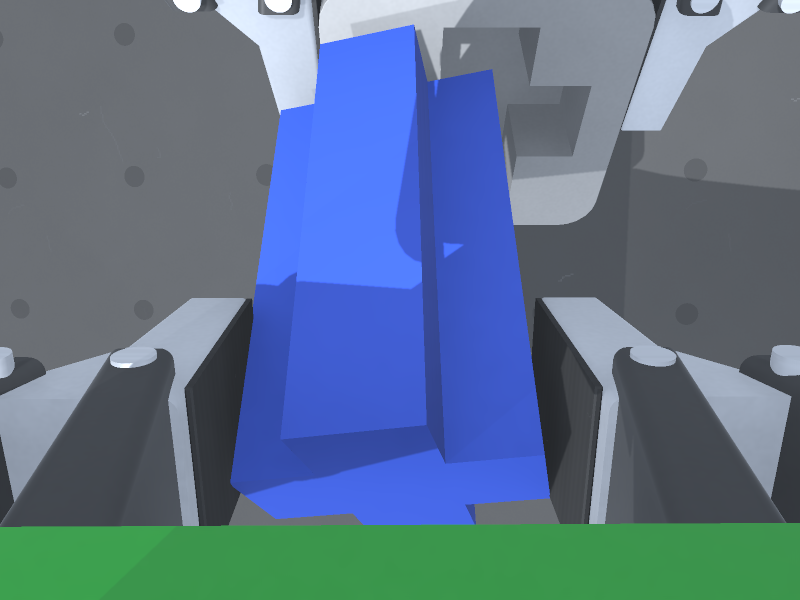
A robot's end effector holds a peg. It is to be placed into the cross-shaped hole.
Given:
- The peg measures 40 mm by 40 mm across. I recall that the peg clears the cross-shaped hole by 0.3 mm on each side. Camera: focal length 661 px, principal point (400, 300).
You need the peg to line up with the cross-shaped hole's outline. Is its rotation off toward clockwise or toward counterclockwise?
It's off toward counterclockwise.
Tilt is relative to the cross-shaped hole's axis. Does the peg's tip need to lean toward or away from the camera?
It needs to lean away from the camera.
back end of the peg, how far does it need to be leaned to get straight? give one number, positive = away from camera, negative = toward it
-3.3°
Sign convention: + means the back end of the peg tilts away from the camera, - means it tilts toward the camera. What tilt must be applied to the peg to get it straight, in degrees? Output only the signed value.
-3.3
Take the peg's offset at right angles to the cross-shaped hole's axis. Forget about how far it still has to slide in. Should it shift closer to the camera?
No
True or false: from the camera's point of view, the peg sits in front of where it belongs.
True
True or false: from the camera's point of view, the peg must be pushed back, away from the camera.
True
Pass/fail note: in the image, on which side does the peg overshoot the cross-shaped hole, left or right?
Left
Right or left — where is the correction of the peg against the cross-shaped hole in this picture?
Right
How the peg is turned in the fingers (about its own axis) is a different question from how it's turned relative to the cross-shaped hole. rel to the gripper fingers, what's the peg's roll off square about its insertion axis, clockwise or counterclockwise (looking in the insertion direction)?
counterclockwise
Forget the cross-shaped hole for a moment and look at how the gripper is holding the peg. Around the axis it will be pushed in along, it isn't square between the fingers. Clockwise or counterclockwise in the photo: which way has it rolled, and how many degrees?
counterclockwise, 13.3 degrees
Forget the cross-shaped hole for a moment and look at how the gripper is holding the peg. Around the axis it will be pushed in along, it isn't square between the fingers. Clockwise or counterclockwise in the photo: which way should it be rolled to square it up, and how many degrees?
clockwise, 13.3 degrees
